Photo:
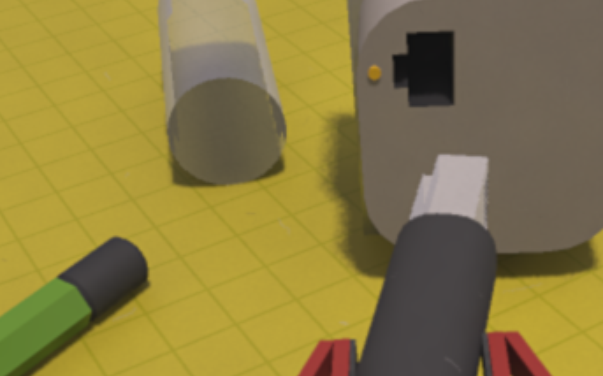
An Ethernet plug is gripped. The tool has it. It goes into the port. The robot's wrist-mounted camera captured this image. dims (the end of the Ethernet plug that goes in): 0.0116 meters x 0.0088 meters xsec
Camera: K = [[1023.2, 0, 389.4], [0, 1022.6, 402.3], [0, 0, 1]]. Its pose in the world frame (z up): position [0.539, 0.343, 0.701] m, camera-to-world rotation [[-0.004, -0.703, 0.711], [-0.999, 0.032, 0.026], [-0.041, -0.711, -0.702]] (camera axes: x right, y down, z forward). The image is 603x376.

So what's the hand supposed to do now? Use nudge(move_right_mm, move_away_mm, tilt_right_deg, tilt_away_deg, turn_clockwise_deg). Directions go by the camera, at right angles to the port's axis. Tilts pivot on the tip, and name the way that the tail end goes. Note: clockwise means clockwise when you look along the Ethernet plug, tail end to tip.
nudge(-3.2, -4.3, 11, 0, 1)
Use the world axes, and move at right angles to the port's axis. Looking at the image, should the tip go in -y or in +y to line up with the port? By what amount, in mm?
3.5 mm +y
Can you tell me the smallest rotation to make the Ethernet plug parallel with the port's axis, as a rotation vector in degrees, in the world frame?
[0, 0, 11]
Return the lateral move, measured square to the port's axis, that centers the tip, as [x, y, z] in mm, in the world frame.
[0.0, 3.5, 4.1]
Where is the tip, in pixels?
x=463, y=192
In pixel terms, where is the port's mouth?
x=430, y=70
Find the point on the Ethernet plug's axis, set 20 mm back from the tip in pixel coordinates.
x=441, y=283
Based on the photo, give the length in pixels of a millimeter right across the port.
6.6
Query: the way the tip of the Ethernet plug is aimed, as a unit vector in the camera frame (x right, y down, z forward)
[0.19, -0.70, 0.69]
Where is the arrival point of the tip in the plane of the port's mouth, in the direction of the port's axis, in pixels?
x=453, y=93
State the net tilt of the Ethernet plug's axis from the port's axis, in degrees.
11
